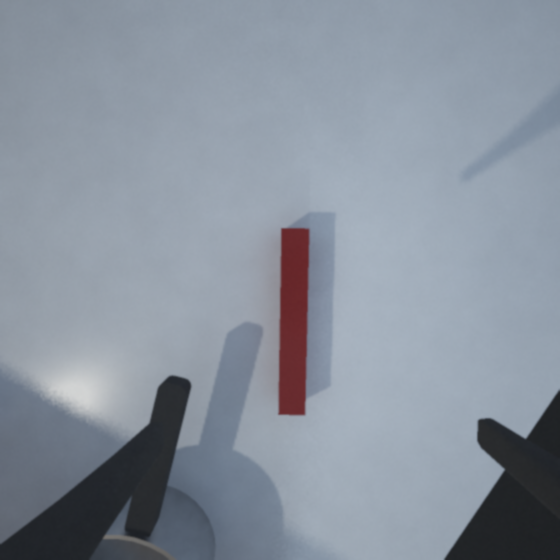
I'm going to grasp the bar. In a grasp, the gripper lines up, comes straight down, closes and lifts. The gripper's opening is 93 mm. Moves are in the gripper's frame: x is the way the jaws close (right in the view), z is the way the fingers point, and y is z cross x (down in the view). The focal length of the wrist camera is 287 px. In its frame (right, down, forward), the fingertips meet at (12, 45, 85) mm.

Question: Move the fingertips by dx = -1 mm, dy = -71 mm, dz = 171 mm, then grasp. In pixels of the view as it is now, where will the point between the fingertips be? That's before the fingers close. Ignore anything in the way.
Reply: (292, 238)

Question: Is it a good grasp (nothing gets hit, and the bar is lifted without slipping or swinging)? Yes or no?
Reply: Yes
